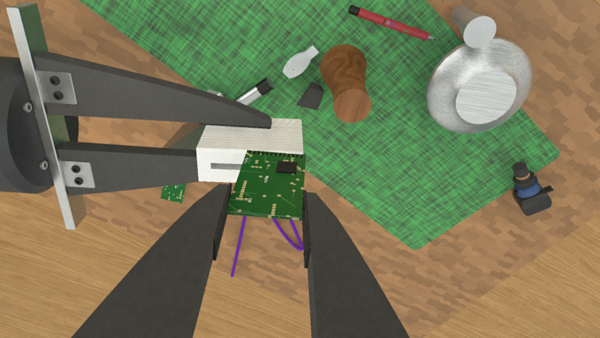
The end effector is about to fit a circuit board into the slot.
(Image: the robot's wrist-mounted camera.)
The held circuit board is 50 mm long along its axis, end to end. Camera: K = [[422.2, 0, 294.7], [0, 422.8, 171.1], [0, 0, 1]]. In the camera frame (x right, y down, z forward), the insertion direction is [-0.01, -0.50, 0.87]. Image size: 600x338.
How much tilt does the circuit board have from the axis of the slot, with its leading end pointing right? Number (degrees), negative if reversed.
4
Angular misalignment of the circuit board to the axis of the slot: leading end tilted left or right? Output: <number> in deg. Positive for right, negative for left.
4
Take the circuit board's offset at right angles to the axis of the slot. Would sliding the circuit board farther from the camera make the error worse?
No
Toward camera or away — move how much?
13.3 mm away from the camera.
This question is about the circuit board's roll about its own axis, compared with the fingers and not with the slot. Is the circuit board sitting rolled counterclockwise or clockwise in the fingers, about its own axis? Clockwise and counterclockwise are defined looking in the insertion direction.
counterclockwise
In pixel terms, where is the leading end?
(276, 153)
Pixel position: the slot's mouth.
(240, 167)
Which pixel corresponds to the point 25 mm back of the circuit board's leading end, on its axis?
(270, 180)
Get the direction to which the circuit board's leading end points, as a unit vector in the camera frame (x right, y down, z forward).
[0.06, -0.49, 0.87]
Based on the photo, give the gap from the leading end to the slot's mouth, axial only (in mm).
6.0
